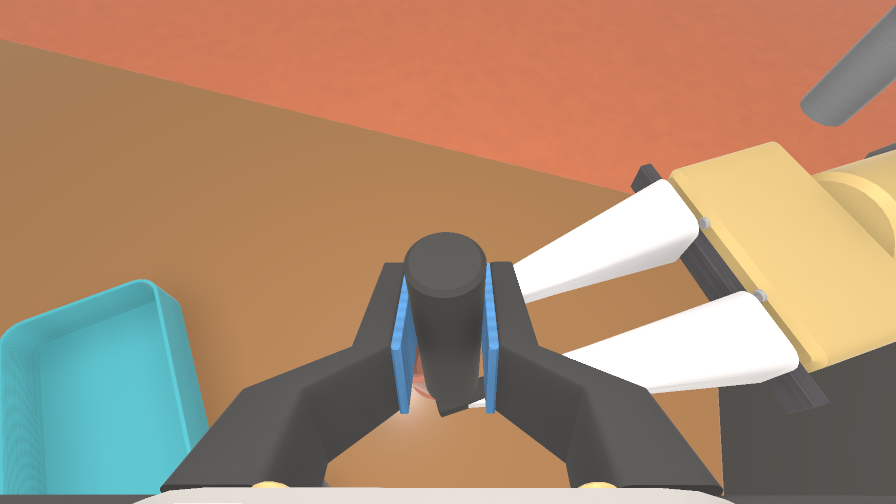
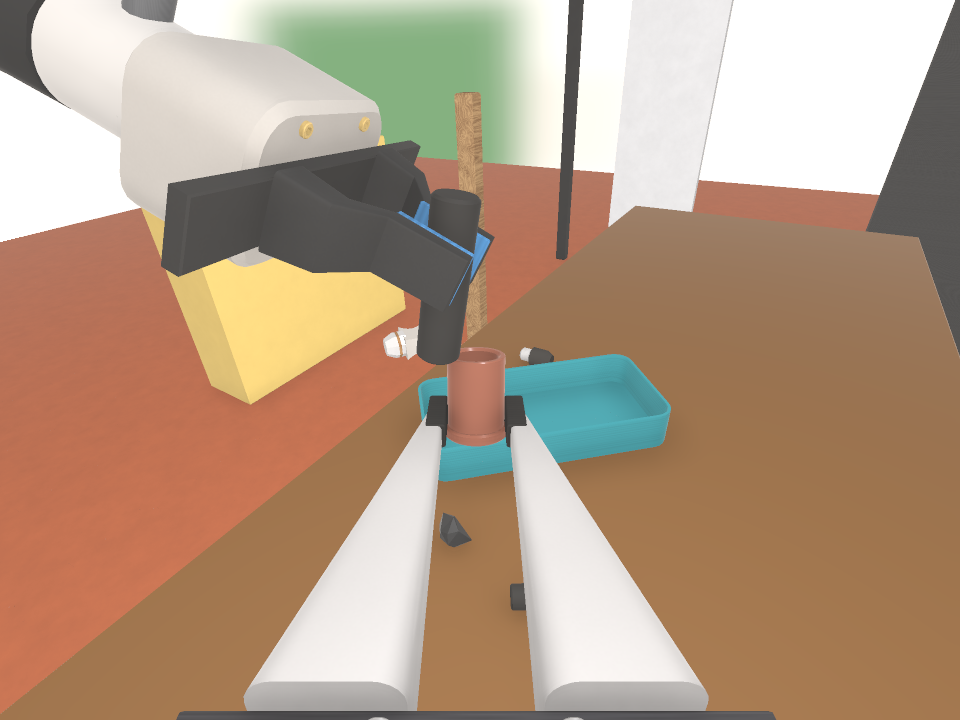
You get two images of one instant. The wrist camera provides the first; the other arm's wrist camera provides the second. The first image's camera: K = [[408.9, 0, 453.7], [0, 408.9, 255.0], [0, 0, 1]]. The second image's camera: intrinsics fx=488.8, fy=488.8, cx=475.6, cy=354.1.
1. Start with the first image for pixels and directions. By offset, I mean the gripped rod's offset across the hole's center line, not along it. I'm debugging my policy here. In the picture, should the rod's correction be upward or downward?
Upward

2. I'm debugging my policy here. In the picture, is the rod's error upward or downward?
Downward

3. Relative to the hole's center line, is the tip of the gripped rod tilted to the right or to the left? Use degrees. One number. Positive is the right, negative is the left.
-10.7

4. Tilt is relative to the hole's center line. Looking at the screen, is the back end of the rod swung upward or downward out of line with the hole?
upward

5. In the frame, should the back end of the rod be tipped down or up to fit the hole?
down

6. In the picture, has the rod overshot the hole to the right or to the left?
It has overshot to the right.

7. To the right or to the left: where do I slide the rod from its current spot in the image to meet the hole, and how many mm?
To the left, 12.0 mm
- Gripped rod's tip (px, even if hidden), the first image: (451, 379)
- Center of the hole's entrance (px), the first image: (417, 346)
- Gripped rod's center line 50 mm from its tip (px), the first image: (446, 286)
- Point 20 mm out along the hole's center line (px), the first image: (397, 329)
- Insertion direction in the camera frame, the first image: [0.21, 0.44, 0.87]
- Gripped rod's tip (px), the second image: (437, 354)
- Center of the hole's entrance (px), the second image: (476, 354)
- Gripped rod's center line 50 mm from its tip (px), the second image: (453, 222)
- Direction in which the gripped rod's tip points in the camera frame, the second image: [-0.14, 0.85, 0.50]
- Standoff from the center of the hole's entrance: 2.1 mm
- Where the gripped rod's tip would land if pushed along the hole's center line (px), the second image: (437, 360)
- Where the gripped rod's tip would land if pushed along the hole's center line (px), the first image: (453, 380)
